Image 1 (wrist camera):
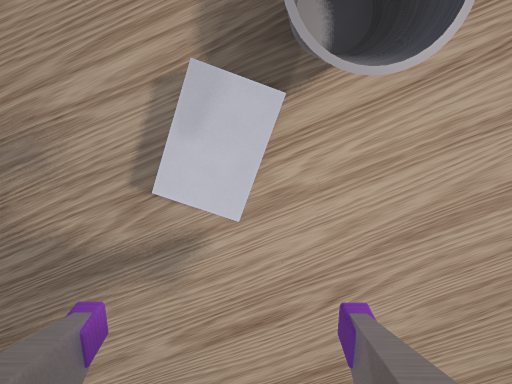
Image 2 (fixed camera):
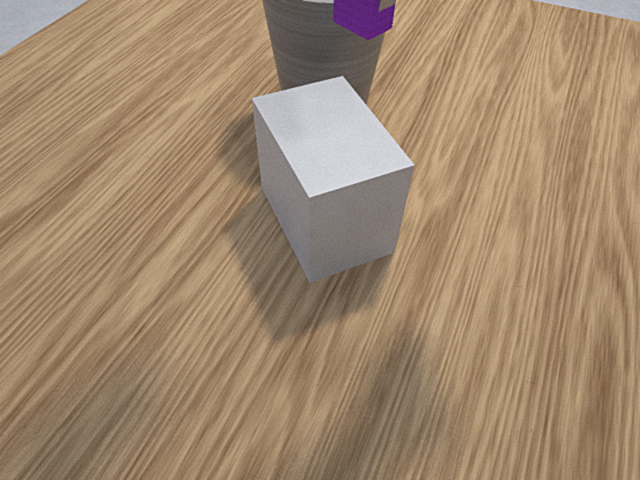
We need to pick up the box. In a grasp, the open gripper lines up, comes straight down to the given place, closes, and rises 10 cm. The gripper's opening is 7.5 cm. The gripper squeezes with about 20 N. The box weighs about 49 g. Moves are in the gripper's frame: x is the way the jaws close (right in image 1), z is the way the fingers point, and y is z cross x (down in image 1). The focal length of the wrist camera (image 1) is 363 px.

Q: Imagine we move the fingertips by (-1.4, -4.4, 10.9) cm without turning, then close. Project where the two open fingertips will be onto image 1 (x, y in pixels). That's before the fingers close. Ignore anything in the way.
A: (148, 137) and (278, 137)

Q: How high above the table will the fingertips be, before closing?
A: 2.8 cm

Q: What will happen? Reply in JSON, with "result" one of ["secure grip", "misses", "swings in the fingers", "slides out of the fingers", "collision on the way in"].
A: {"result": "secure grip"}
